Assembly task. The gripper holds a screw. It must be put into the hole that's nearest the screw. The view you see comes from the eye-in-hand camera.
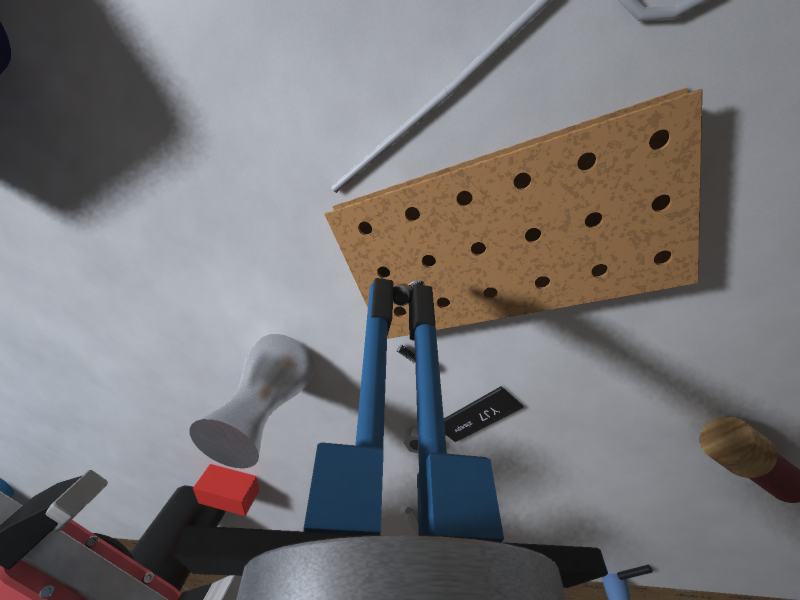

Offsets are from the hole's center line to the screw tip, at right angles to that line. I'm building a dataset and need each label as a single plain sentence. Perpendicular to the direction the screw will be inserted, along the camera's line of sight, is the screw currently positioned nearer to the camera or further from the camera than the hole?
It is positioned further from the camera.

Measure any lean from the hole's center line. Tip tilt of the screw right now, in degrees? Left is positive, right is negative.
-17°

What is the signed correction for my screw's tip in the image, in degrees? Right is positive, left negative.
-17°

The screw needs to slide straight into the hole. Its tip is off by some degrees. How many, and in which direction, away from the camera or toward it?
12 degrees, away from the camera.

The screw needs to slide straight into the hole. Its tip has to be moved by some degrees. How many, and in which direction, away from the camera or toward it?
12 degrees, toward the camera.
